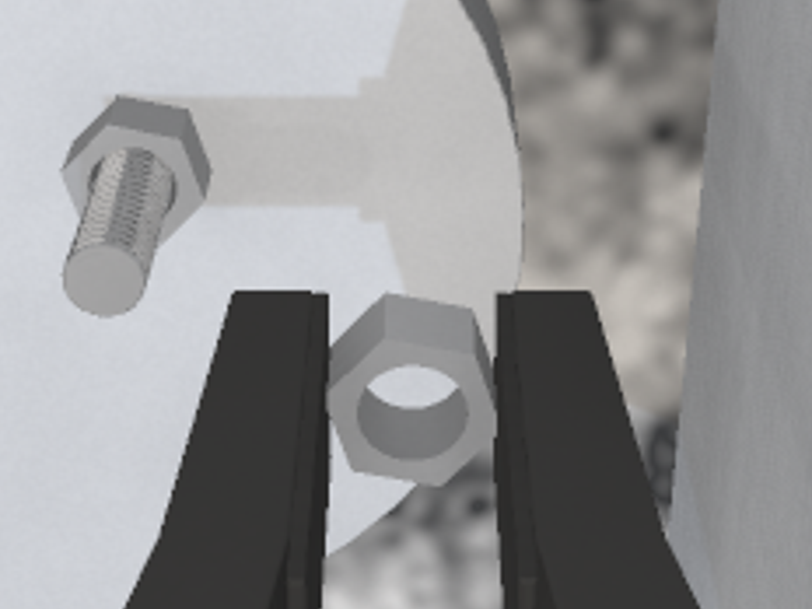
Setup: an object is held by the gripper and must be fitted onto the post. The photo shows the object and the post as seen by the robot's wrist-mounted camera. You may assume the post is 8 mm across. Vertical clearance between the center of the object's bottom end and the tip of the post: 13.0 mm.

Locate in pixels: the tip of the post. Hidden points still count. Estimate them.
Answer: x=103, y=281
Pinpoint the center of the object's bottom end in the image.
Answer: x=412, y=362
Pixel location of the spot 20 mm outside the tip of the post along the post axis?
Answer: x=60, y=420
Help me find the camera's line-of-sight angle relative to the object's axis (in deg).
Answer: 35 deg
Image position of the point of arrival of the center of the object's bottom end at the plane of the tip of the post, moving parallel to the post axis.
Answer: x=412, y=277
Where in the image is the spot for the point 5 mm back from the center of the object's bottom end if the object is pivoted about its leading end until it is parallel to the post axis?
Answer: x=412, y=399
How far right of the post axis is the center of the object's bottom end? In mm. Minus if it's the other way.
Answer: 27.9
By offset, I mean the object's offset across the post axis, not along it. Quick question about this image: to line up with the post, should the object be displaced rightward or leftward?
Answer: It should be displaced leftward.
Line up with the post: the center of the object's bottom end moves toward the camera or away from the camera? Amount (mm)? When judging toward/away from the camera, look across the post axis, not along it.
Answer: away, 4.9 mm
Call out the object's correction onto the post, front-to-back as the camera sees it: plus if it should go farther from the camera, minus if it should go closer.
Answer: +4.9 mm
